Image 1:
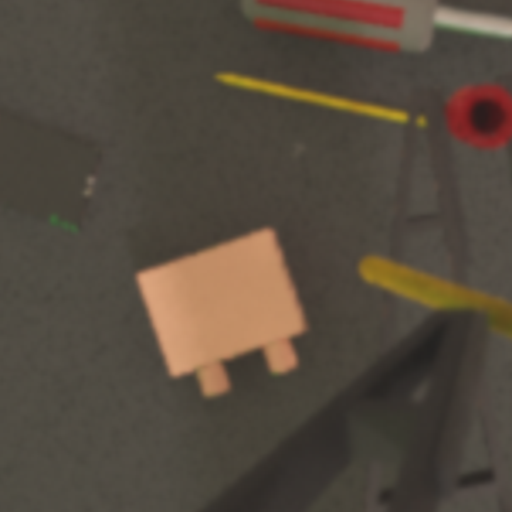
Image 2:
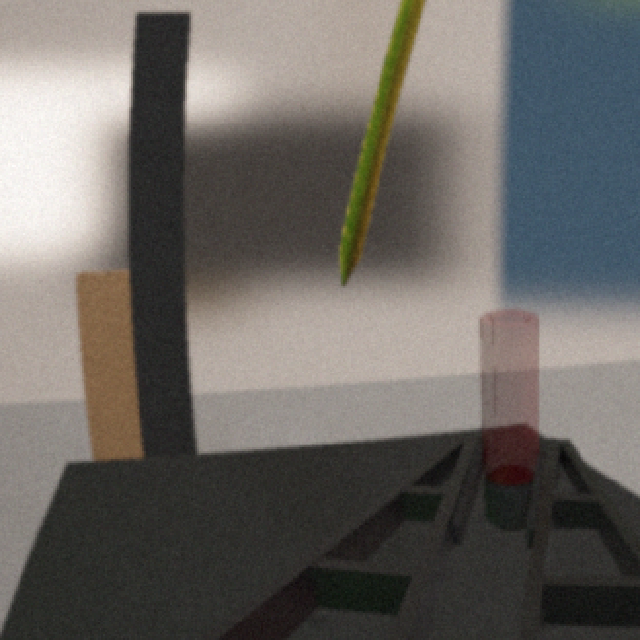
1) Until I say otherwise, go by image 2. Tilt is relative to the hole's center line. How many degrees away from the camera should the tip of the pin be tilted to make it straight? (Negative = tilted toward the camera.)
-5°
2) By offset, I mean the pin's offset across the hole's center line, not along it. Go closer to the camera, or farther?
Farther.
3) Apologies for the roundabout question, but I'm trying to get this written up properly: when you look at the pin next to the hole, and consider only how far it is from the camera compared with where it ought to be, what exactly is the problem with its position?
It's too close to the camera
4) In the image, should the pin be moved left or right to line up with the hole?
Right
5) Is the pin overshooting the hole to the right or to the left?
left
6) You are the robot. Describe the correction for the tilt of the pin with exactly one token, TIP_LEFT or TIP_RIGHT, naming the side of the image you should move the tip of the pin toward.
TIP_RIGHT
